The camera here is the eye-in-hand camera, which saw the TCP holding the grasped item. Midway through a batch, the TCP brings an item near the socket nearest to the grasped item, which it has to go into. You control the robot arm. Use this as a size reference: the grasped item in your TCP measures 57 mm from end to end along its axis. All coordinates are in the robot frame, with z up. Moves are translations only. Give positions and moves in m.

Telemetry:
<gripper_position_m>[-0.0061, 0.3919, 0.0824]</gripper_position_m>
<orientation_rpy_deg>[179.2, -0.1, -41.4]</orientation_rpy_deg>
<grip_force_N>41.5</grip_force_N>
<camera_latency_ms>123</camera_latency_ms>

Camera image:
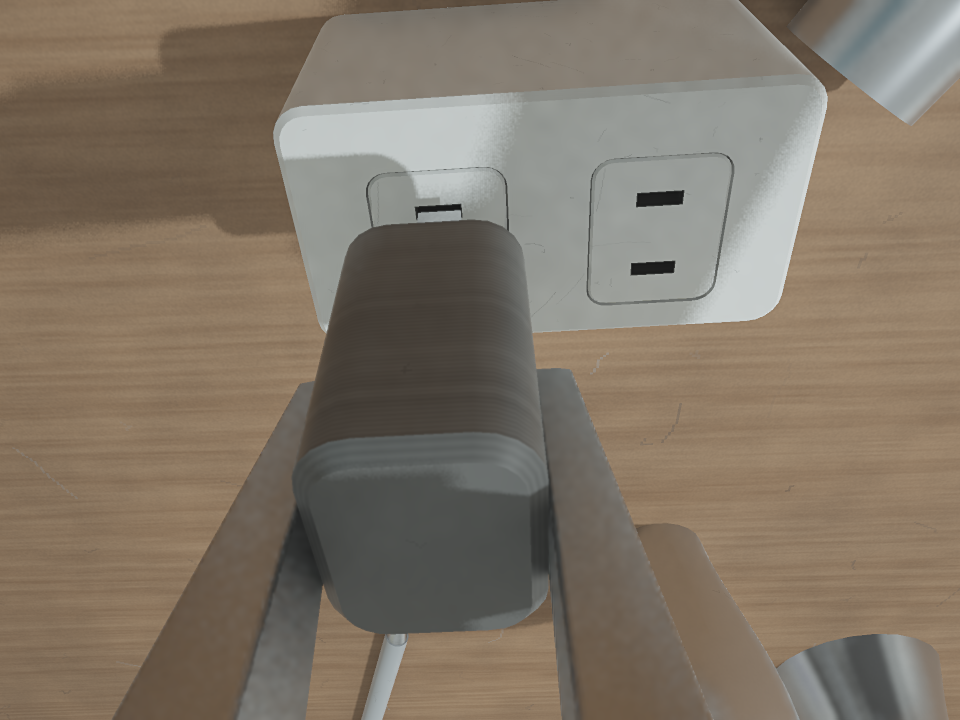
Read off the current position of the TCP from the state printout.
[-0.0061, 0.3919, 0.0824]
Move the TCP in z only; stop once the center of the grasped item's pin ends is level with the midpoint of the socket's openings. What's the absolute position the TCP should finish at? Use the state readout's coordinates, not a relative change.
[-0.0061, 0.3919, 0.0779]
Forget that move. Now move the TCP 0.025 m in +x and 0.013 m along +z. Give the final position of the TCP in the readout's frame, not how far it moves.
[0.0189, 0.3919, 0.0954]
